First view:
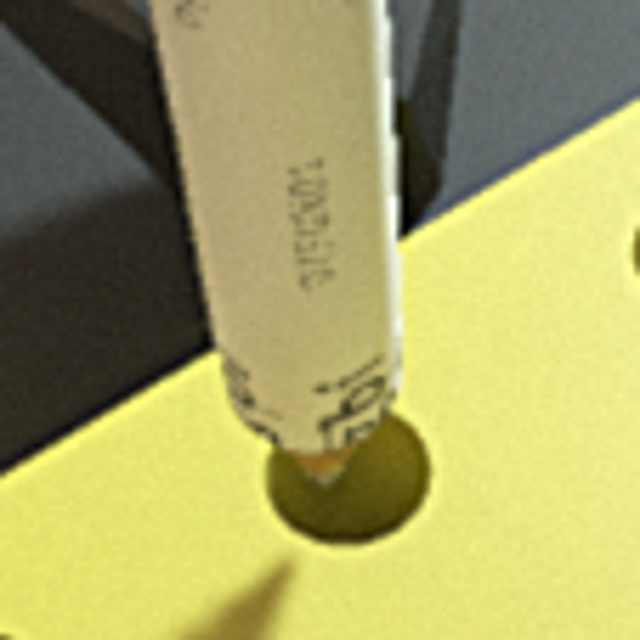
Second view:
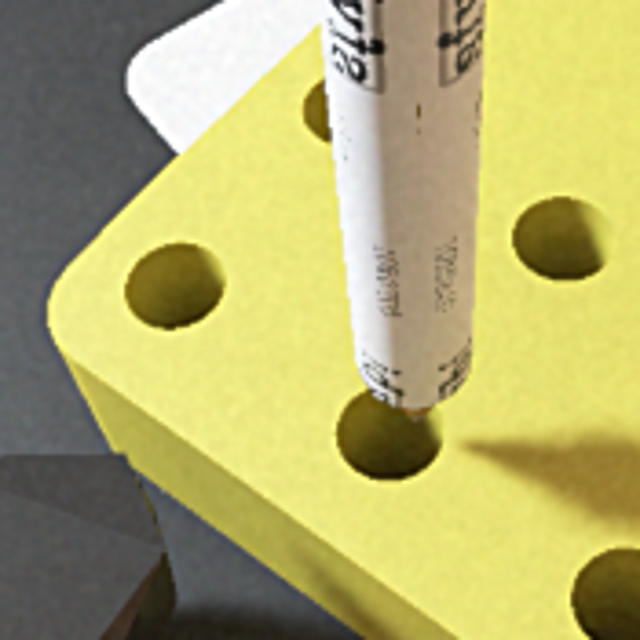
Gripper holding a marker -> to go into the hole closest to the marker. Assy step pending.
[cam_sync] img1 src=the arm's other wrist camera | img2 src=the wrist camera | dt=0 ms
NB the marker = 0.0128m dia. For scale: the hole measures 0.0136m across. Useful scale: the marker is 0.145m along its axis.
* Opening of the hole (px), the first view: (347, 473)
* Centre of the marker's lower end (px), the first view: (325, 477)
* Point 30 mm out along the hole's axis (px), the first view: (326, 253)
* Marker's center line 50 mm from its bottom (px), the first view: (275, 54)
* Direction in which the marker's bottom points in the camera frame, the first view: [0.12, 0.35, 0.93]
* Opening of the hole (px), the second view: (390, 432)
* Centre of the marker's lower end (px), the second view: (417, 417)
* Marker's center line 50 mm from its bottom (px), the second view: (408, 182)
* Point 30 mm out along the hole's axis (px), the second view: (376, 314)
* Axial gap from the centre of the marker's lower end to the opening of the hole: 5.0 mm
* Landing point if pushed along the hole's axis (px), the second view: (418, 434)
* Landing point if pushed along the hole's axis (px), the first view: (329, 508)
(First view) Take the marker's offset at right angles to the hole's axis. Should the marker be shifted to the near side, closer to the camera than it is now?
No
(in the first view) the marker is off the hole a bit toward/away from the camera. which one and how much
toward, 3.0 mm
